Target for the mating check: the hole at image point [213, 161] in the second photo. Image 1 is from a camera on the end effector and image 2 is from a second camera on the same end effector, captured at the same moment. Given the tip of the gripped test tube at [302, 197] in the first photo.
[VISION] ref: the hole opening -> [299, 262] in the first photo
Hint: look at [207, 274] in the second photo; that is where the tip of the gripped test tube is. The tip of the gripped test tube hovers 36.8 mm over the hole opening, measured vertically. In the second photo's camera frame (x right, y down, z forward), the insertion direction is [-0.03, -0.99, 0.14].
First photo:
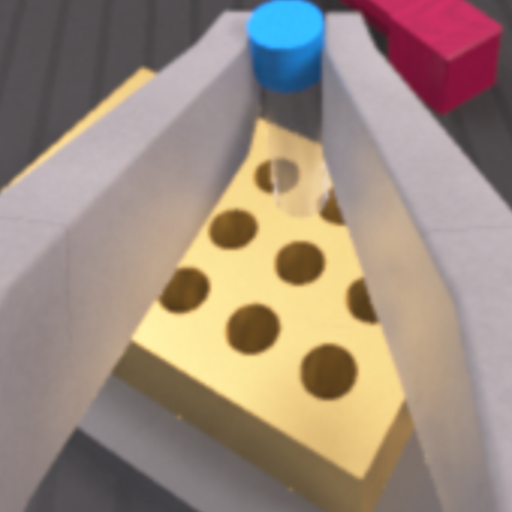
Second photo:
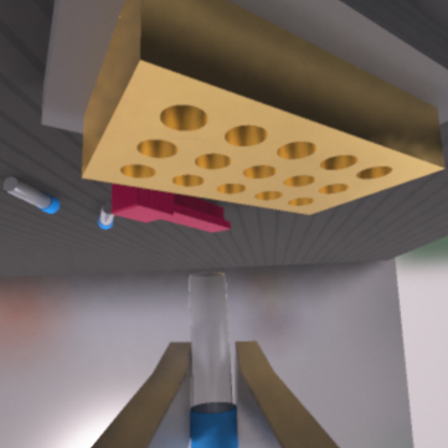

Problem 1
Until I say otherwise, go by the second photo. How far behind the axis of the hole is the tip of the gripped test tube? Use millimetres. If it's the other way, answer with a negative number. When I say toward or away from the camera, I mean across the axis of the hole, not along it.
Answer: -12.5

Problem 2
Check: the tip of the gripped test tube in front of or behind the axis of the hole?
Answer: In front

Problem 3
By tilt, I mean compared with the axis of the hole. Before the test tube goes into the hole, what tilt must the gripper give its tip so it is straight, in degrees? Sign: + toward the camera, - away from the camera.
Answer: +2°

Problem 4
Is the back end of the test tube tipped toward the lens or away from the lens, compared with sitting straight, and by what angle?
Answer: Toward the lens, 2°

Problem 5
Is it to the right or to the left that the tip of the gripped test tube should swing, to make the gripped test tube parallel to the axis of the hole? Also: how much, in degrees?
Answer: Right, 1 degree

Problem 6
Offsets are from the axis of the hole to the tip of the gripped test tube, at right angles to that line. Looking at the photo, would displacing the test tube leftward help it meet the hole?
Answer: No
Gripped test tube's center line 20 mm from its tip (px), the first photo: [294, 122]
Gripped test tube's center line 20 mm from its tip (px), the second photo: [210, 352]
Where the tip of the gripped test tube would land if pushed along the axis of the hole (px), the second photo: [204, 142]
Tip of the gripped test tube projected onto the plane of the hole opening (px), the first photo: [308, 314]
